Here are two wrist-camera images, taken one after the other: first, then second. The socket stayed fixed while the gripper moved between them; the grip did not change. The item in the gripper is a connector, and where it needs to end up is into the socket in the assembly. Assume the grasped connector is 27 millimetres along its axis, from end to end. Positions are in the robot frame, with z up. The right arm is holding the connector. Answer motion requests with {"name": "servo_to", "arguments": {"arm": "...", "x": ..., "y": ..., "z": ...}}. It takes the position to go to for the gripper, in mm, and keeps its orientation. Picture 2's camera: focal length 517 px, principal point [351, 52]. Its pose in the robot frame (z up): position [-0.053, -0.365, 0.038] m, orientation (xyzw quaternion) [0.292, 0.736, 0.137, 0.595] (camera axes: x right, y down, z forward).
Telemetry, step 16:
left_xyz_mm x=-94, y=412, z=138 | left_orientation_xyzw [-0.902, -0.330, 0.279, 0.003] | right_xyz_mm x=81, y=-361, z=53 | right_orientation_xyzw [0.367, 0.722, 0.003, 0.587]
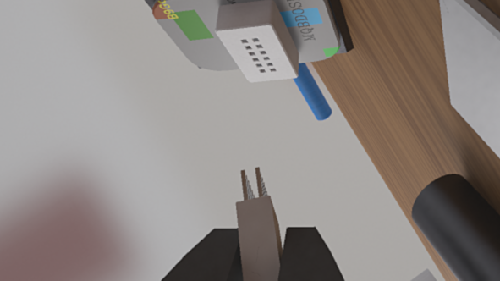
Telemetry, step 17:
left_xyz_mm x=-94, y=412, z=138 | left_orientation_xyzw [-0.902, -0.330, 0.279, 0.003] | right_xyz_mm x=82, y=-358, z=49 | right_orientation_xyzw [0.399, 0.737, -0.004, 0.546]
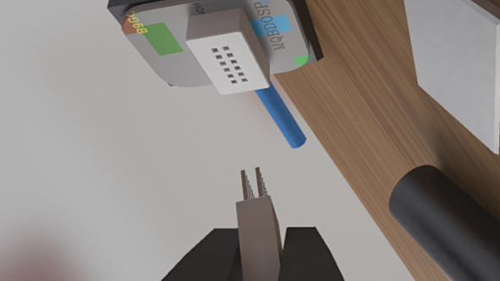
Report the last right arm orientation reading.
[0.399, 0.737, -0.004, 0.546]
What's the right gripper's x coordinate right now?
82
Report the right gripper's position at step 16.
x=81, y=-361, z=53
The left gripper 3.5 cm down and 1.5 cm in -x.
{"name": "servo_to", "arguments": {"arm": "left", "x": -109, "y": 412, "z": 103}}
